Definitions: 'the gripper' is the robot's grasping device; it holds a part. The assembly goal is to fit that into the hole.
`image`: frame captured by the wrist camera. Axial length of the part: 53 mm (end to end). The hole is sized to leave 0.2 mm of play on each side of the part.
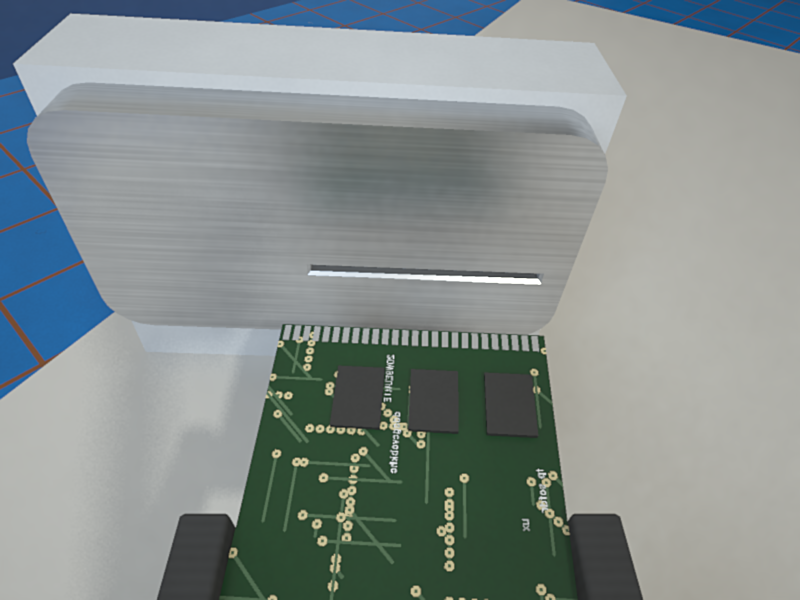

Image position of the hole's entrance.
[425, 274]
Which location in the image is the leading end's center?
[412, 331]
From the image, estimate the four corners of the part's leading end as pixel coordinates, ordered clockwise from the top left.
[285, 323], [540, 334], [539, 339], [287, 327]
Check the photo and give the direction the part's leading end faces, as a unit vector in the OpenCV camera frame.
[0.06, -0.79, 0.61]
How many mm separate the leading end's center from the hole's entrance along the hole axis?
19.7 mm
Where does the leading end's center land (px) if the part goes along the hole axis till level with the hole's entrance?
[410, 265]
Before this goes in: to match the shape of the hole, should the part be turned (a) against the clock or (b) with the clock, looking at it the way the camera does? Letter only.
b
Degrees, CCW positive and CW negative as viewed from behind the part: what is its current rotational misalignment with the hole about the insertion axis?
3°
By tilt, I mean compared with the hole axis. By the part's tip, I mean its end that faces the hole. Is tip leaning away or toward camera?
toward
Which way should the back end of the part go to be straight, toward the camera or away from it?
Toward the camera, by 6°.
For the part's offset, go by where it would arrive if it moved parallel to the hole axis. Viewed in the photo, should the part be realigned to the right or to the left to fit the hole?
Right
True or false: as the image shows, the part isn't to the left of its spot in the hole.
False
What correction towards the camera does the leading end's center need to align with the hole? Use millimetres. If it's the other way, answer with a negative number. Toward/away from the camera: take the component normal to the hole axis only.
-2.9
